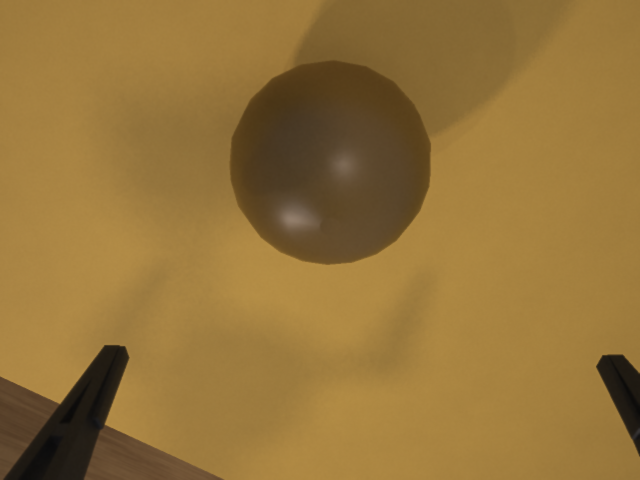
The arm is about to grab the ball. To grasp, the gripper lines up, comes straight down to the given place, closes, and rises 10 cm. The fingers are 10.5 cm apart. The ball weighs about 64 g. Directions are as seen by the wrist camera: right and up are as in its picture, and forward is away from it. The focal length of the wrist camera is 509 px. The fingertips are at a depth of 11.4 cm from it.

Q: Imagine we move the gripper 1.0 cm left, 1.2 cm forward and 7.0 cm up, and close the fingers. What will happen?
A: The fingers miss it, and close on air.

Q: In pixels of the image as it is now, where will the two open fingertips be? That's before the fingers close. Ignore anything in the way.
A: (107, 57) and (533, 65)
